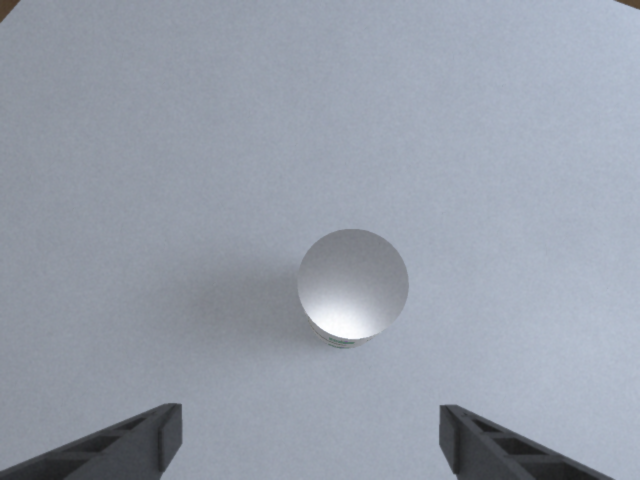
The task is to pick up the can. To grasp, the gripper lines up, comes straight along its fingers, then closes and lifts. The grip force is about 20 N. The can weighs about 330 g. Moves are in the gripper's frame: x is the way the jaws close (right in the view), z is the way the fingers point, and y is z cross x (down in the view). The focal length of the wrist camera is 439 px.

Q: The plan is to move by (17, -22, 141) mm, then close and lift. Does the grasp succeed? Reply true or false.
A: true

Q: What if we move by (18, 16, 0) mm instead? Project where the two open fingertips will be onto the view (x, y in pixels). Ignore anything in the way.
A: (239, 471) and (494, 473)

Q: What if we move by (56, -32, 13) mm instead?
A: (357, 313) and (596, 314)

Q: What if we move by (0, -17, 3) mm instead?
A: (184, 366) and (437, 367)

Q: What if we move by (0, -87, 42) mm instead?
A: (212, 162) and (415, 161)
